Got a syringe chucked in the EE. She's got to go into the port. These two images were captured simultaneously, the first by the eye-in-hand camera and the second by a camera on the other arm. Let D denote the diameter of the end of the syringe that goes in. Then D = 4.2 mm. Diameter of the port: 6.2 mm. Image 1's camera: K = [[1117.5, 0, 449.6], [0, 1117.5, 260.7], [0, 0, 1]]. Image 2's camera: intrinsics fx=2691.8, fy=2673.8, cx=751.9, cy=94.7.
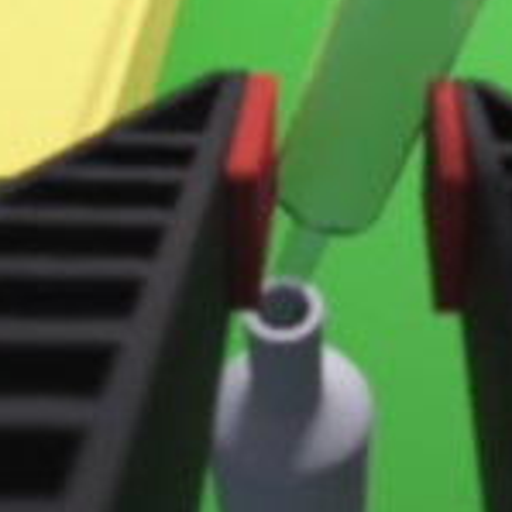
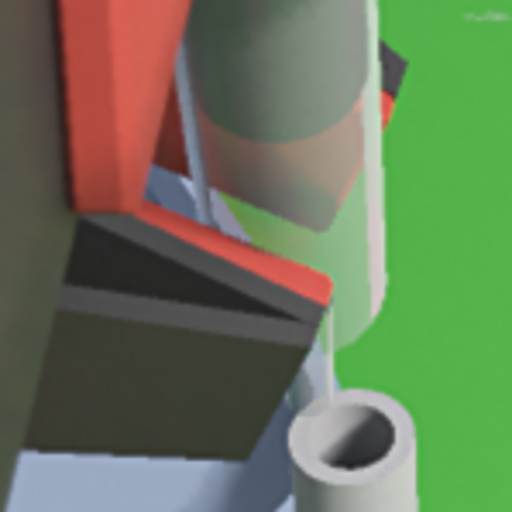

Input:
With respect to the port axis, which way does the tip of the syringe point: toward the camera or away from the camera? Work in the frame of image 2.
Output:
away
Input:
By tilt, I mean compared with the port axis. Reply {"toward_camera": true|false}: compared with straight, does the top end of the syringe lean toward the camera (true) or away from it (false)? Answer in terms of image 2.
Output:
{"toward_camera": true}
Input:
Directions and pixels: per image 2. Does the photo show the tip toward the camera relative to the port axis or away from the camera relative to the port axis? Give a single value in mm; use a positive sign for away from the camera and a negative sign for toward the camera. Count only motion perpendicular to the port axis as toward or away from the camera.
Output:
1
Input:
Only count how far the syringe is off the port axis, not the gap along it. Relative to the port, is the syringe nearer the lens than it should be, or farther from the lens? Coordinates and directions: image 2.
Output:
Farther
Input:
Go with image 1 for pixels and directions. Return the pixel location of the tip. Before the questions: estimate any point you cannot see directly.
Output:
[276, 312]
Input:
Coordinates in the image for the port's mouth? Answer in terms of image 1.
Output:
[283, 307]
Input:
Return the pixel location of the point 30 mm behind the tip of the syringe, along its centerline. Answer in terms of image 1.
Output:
[364, 105]
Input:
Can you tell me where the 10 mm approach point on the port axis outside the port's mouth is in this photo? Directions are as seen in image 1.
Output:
[280, 251]
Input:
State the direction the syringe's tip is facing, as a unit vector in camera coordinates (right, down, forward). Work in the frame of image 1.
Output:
[-0.37, 0.65, 0.67]
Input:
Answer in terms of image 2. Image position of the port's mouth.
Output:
[351, 436]
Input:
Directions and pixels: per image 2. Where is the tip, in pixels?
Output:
[309, 394]
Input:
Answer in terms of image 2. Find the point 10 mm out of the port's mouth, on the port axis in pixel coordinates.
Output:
[346, 343]
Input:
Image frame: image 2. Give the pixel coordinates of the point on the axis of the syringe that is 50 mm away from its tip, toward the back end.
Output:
[274, 31]
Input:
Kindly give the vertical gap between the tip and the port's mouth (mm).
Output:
3 mm
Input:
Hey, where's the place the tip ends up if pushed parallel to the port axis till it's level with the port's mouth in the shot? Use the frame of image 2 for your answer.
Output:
[311, 425]
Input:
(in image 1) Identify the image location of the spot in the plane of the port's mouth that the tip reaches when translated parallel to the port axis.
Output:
[277, 330]
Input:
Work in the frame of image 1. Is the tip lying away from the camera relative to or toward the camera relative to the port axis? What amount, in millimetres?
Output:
toward, 3 mm
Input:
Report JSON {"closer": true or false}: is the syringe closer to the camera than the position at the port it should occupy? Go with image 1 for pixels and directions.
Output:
{"closer": true}
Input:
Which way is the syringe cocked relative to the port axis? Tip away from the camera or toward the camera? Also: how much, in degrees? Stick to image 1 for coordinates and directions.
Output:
toward, 3 degrees
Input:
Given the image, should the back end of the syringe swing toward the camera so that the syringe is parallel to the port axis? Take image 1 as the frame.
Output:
yes
